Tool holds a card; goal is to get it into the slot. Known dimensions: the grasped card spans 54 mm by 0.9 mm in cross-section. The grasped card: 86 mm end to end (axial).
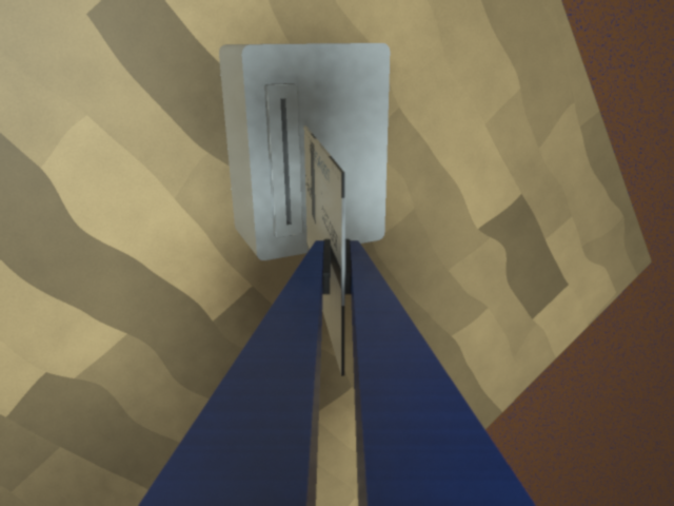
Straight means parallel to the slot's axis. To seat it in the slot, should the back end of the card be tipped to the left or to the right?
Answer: right
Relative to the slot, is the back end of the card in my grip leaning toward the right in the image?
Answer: No
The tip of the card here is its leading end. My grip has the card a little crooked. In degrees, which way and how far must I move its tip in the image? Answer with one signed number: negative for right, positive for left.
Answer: 15°
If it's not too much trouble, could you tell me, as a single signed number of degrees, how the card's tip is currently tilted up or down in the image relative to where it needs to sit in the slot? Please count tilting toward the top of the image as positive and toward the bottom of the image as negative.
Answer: -2°
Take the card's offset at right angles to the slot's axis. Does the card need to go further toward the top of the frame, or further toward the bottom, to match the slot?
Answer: Further toward the top
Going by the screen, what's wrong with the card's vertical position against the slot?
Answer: It's low
